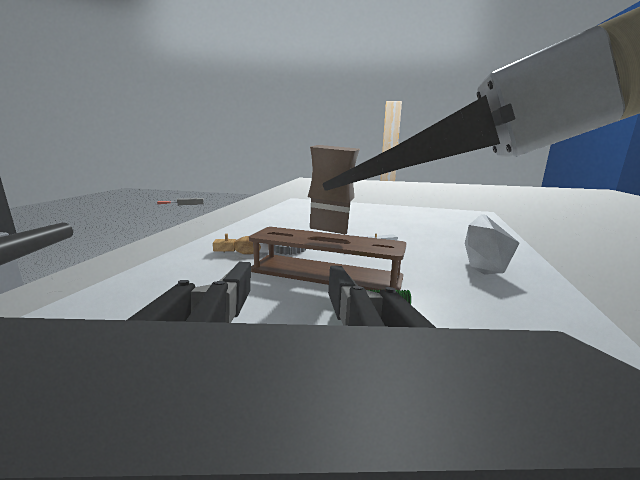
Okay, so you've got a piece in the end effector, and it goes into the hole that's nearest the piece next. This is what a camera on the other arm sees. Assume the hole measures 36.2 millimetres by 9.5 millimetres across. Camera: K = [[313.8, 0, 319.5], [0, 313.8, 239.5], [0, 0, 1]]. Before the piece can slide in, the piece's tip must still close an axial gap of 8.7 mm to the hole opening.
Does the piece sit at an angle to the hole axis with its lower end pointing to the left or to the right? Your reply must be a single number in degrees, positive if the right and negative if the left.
-3
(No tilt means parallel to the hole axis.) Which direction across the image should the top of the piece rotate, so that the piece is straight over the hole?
Left
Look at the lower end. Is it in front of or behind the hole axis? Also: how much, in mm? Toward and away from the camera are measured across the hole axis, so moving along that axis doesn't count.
Can't tell exactly from this view: probably between 13.0 mm in front and 1.0 mm in front. I'd look again from closer, or from another side.
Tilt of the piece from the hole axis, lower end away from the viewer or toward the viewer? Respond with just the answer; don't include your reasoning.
away
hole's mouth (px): [329, 239]
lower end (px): [328, 230]
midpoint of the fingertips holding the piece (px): [328, 185]
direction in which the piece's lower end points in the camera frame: [-0.06, 0.93, 0.37]
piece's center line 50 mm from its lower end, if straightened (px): [330, 168]
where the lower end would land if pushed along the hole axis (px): [328, 240]
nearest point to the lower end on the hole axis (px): [329, 229]
